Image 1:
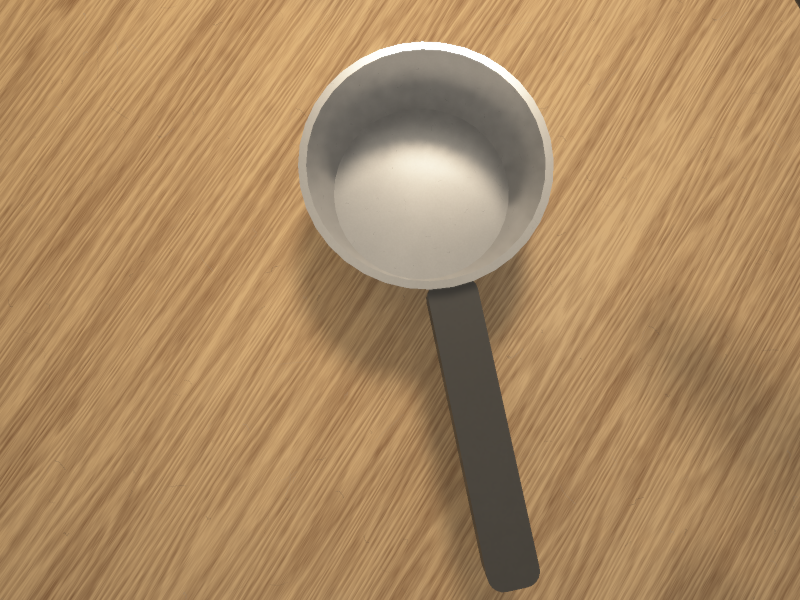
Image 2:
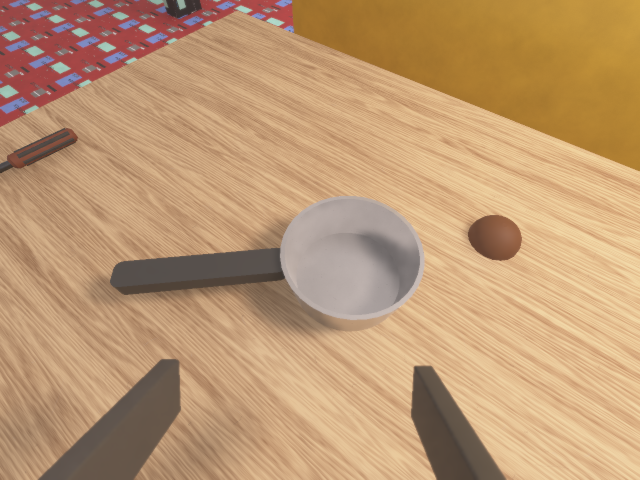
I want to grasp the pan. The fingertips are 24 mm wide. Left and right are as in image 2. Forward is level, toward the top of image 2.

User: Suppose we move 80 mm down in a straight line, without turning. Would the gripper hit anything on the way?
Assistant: No
